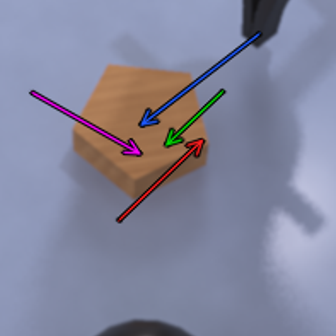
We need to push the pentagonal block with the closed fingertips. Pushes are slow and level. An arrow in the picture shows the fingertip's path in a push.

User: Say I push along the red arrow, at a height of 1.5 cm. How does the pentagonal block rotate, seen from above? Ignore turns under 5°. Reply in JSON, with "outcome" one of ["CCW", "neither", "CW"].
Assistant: {"outcome": "CCW"}
